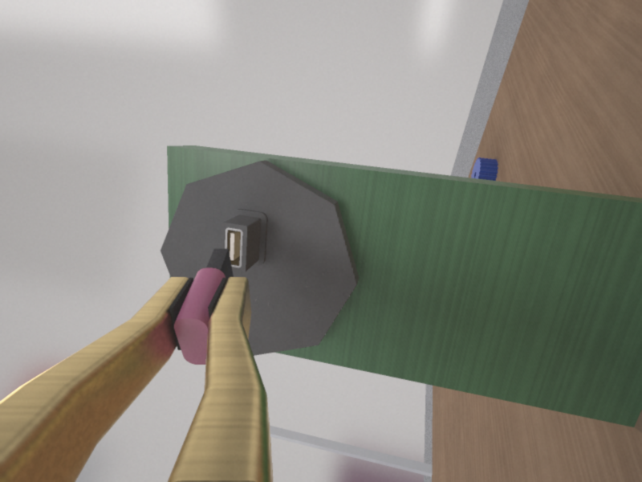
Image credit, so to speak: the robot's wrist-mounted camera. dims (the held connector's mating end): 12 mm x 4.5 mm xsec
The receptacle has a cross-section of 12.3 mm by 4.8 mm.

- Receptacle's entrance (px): [233, 248]
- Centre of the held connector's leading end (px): [224, 264]
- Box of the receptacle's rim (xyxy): [226, 229, 240, 266]
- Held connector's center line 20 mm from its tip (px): [207, 310]
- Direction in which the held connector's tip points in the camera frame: [0.00, -0.55, 0.84]
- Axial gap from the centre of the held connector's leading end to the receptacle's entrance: 11 mm
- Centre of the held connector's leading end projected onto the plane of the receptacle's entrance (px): [239, 253]
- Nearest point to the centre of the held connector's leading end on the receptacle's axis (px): [218, 258]
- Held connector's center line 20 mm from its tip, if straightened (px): [189, 289]
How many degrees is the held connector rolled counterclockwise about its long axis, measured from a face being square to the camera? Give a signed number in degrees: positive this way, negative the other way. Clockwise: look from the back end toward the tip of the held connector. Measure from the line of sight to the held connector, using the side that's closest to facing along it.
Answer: 24
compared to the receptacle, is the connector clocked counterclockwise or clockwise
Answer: counterclockwise
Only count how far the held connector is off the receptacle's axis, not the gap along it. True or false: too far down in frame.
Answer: True
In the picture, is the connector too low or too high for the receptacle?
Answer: It's too low in the picture.
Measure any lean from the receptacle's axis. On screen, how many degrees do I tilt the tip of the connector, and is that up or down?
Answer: 18°, down
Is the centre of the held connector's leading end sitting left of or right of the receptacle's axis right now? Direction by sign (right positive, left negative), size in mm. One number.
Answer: 2
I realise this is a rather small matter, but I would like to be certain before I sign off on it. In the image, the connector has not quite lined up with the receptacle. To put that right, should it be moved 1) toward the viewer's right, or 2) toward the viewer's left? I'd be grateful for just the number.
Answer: 2
